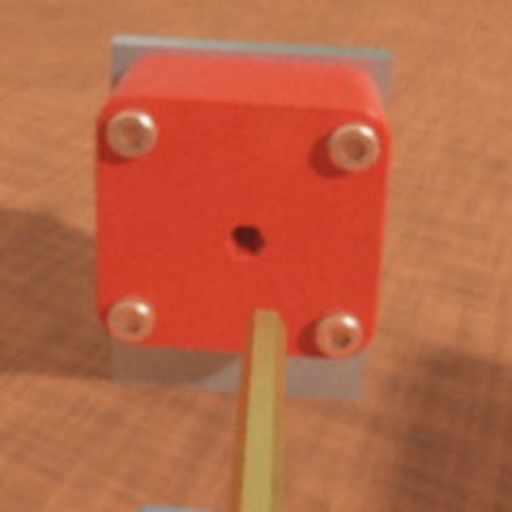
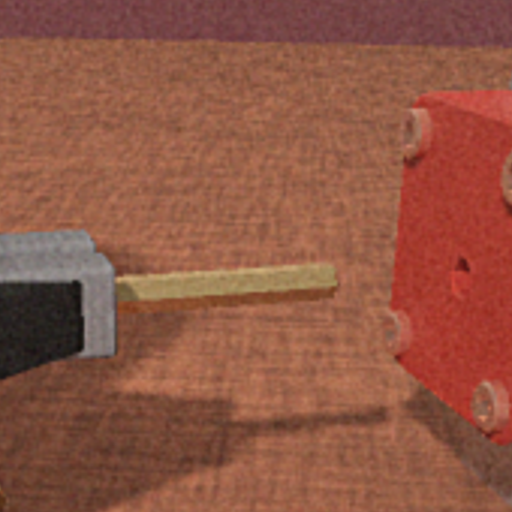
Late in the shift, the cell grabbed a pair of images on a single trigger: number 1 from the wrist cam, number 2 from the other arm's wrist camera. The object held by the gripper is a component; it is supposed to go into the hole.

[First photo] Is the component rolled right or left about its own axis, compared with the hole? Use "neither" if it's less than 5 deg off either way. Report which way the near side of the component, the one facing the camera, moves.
neither

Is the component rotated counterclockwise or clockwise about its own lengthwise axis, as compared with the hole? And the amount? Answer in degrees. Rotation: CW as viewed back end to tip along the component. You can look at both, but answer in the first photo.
0 deg

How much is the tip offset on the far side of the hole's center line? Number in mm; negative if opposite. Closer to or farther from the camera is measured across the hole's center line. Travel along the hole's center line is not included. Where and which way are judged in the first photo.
-2.0

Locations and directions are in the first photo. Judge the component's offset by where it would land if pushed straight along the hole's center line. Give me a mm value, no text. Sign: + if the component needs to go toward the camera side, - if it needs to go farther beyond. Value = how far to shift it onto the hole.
-2.0

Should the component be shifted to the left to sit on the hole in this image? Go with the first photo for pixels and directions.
Yes

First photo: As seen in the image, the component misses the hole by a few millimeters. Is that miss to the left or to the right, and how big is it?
To the right, 3.4 mm

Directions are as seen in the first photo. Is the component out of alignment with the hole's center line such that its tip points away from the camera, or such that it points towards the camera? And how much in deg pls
0 deg
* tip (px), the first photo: (265,324)
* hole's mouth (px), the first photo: (245,242)
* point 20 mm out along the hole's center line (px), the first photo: (235,335)
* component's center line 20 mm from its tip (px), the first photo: (258,465)
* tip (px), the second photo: (332,280)
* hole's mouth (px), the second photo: (460,277)
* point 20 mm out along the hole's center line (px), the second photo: (322,287)
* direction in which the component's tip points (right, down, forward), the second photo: [0.96, -0.12, 0.24]
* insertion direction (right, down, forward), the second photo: [0.96, -0.12, 0.24]
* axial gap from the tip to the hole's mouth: 20.1 mm
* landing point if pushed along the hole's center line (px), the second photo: (473,271)
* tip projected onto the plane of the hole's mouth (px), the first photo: (270,232)

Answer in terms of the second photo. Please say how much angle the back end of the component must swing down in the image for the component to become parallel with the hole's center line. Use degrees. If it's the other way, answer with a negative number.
0
